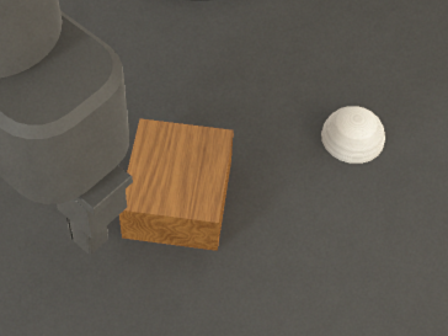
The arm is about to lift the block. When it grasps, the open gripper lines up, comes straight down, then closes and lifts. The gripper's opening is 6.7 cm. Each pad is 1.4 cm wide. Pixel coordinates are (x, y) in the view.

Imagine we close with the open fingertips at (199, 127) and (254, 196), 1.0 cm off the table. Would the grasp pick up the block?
No.
